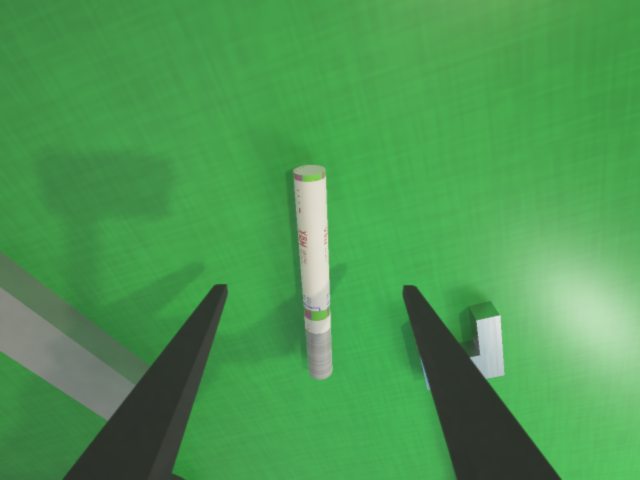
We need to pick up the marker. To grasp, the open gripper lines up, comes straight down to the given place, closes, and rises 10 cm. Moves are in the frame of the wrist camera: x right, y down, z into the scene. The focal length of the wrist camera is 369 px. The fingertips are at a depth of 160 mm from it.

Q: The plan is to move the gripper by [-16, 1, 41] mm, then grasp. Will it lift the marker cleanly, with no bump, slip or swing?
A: No.

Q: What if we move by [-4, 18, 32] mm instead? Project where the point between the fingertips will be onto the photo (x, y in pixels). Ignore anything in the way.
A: [309, 314]

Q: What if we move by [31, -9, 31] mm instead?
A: [375, 262]

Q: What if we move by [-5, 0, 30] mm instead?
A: [307, 281]

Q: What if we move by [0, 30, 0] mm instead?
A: [315, 358]
